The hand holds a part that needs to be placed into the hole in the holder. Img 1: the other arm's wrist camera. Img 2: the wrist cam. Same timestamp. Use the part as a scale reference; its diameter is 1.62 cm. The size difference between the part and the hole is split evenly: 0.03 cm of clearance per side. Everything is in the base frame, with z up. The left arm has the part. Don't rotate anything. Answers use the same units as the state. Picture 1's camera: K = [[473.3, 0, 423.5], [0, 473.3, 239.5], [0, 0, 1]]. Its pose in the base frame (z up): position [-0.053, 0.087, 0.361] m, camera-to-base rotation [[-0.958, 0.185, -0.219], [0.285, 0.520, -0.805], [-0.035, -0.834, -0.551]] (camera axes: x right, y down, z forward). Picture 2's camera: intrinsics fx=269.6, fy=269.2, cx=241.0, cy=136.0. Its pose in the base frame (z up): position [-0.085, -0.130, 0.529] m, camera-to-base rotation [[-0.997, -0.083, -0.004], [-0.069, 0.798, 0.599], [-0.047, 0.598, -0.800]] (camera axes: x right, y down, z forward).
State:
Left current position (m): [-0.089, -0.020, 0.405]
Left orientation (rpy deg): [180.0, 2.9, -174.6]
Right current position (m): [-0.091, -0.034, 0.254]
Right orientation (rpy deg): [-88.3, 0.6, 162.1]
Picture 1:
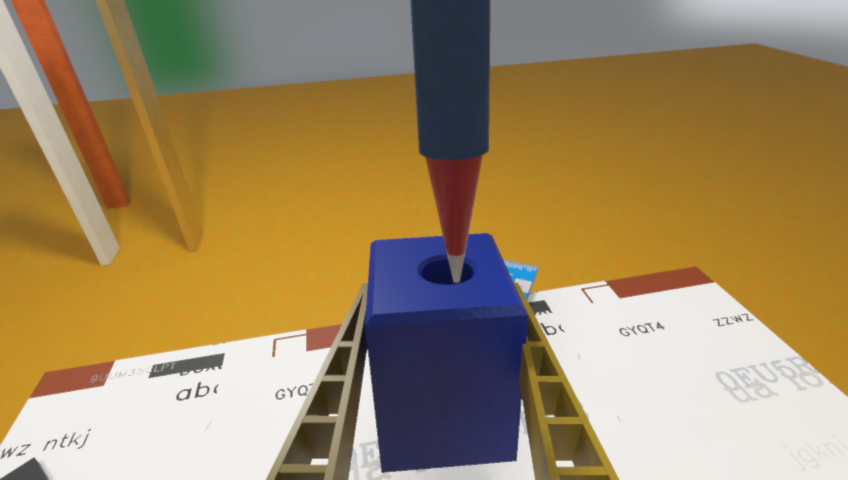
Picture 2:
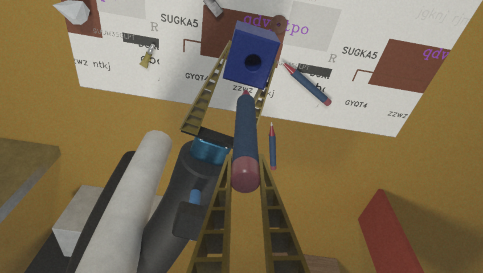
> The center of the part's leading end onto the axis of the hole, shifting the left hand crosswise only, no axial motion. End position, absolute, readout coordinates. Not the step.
[-0.094, -0.043, 0.402]
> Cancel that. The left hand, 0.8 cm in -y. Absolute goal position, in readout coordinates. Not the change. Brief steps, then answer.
Now at [-0.089, -0.020, 0.405]
Move by [0.000, -0.008, 0.000]
x: -0.089 + 0.000 = -0.089
y: -0.020 - 0.008 = -0.028
z: 0.405 + 0.000 = 0.405
Answer: [-0.089, -0.028, 0.405]
